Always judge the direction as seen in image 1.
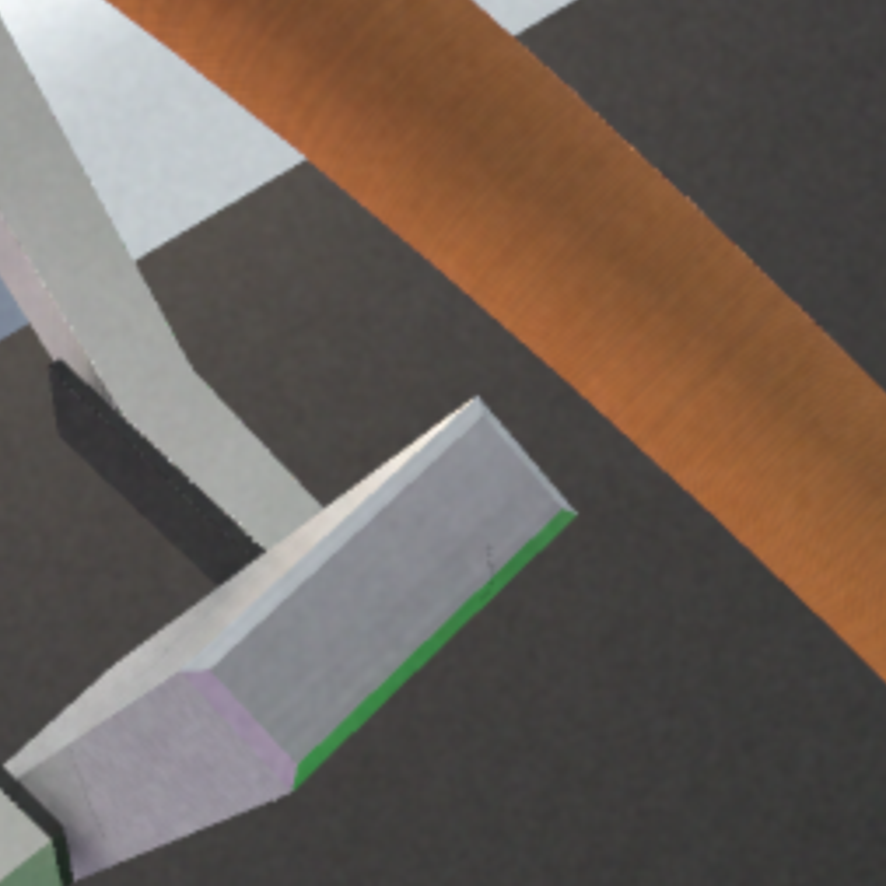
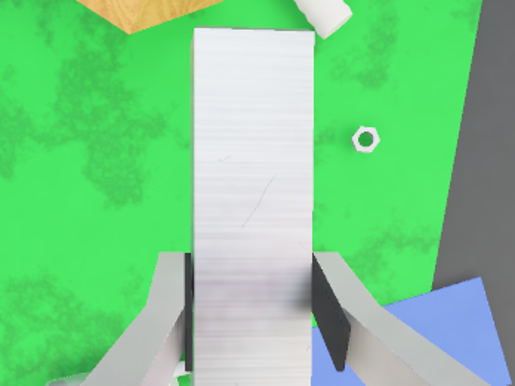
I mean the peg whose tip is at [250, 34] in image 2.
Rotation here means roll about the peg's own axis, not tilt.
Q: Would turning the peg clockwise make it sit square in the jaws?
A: Yes
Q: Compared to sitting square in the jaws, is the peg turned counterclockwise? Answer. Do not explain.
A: Yes
